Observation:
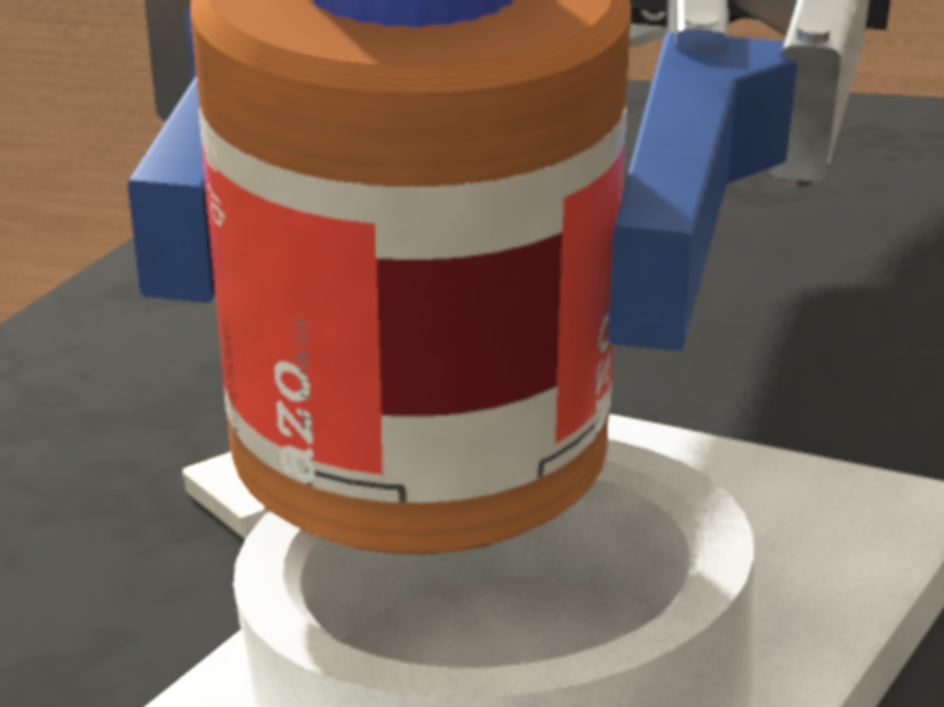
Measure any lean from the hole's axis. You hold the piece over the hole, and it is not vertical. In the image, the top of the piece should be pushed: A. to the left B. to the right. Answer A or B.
A

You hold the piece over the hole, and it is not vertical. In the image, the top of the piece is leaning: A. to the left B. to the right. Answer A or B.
B

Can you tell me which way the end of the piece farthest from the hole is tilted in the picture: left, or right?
Right

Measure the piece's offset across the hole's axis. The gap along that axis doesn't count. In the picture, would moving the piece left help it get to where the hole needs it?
No

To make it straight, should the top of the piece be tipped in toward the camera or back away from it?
It should be tipped 7.7 degrees back away from the camera.

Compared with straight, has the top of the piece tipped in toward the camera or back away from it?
It has tipped 7.7 degrees in toward the camera.

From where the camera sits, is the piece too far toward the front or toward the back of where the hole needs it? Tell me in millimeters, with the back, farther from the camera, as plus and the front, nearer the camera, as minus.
+5.8 mm

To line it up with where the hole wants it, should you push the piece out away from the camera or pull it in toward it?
Pull in
